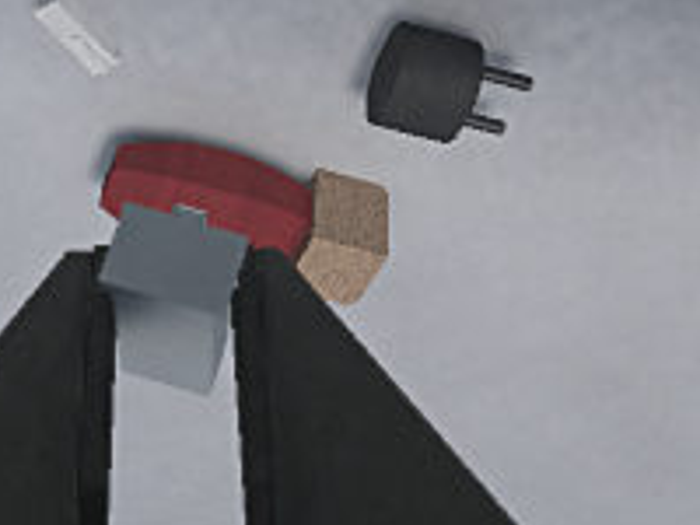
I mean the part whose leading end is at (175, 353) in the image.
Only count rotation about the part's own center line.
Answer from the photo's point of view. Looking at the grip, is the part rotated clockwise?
yes
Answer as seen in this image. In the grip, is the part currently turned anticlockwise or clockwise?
clockwise
